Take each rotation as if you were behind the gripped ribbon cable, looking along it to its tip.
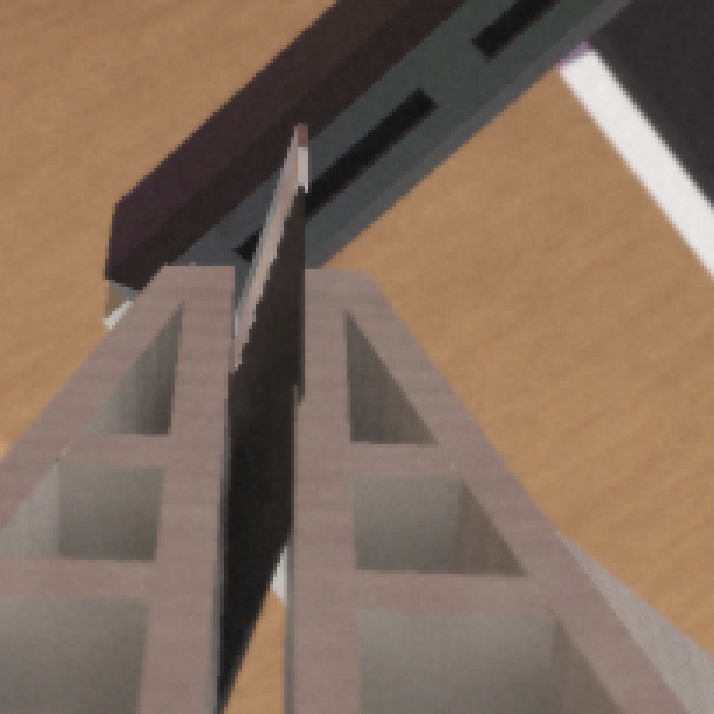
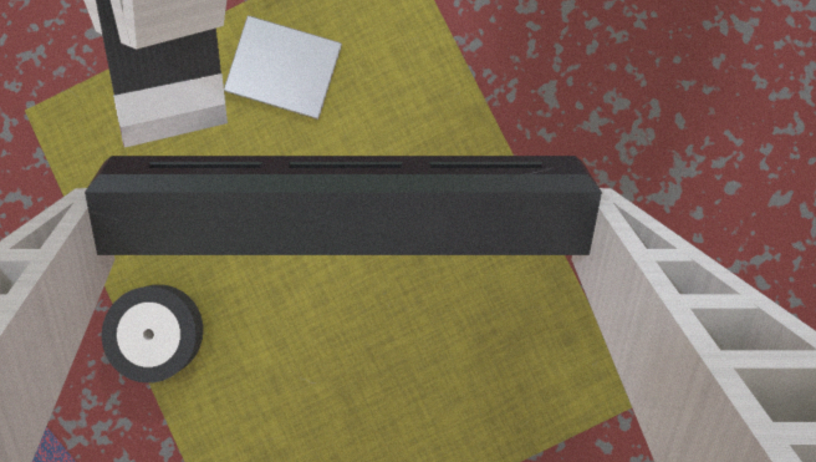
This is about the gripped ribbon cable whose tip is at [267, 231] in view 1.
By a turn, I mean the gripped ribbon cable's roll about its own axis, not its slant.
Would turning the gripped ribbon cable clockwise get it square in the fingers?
no
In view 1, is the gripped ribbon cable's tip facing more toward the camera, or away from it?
away
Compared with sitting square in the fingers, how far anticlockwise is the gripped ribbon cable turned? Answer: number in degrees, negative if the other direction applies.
-14
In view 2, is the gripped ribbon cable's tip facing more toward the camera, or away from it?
away
